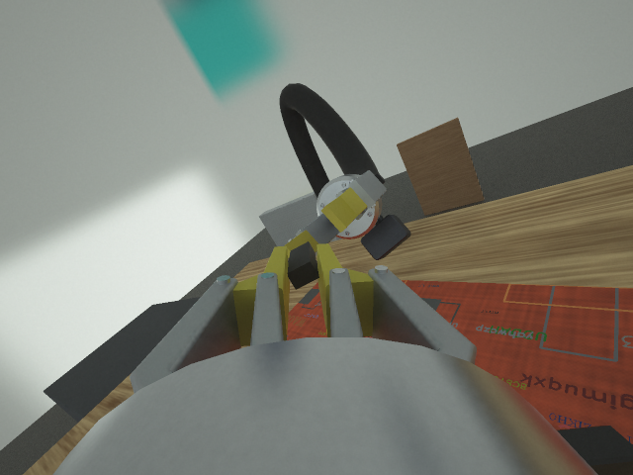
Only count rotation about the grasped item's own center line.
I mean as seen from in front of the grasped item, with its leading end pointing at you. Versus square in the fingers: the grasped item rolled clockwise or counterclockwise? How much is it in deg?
25° clockwise
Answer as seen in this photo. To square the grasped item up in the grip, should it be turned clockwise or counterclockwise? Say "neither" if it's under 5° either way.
clockwise
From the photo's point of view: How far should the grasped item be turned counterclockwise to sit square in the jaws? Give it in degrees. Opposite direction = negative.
-25
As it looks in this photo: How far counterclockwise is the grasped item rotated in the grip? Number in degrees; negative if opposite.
+25
